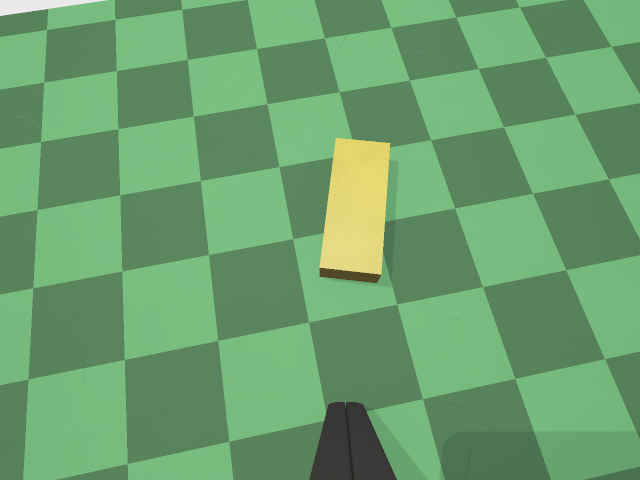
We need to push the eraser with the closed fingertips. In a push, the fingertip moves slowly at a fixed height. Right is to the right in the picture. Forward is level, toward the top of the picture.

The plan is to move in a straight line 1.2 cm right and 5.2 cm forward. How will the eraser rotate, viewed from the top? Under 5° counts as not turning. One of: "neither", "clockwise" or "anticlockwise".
anticlockwise

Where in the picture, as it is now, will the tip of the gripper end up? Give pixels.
(377, 249)

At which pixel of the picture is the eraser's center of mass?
(355, 208)
